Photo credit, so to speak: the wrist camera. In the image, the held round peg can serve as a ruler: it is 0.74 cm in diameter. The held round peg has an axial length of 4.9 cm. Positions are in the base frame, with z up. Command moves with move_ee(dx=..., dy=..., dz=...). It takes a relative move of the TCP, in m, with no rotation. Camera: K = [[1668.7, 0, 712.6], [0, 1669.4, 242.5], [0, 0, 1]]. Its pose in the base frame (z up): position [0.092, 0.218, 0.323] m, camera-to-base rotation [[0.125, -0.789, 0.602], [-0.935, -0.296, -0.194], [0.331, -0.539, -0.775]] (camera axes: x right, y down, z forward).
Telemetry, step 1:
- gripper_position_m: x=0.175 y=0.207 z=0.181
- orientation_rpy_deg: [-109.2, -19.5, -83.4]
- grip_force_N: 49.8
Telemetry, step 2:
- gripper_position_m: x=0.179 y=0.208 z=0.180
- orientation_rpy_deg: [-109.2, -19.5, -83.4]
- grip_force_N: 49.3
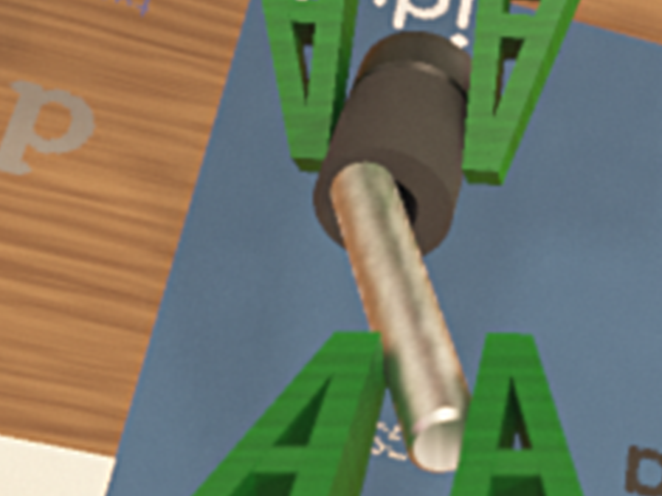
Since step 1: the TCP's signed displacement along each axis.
x=0.004 y=0.001 z=-0.001
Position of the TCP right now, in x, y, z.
x=0.179 y=0.208 z=0.180
